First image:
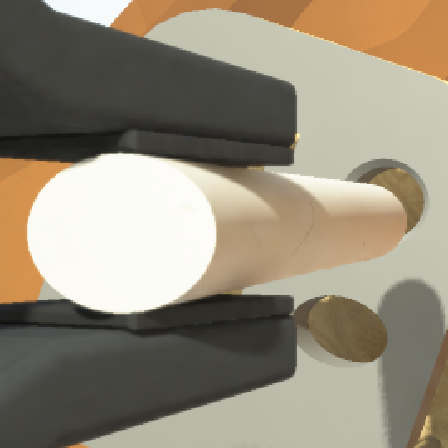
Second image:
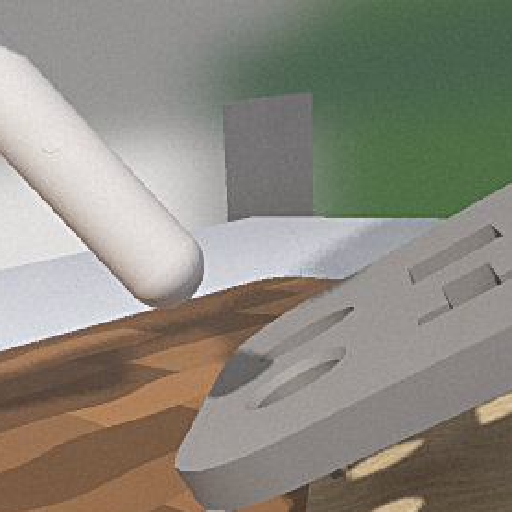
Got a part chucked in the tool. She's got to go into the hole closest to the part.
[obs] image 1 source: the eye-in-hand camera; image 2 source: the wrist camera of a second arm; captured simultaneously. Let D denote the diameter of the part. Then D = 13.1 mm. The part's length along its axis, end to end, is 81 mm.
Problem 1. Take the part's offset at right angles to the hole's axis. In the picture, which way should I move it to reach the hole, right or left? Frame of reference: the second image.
right
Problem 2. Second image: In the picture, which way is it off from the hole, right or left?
left
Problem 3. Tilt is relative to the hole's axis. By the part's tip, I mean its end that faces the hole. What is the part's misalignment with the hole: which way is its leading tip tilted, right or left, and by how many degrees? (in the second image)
Right, 11 degrees
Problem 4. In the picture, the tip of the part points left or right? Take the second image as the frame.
right
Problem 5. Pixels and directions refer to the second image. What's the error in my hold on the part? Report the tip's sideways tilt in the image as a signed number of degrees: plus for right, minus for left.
11°
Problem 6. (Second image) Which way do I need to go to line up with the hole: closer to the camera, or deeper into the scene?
Closer to the camera.
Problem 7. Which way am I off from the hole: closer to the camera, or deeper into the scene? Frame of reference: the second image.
Deeper into the scene.
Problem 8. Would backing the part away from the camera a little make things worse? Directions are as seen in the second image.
Yes
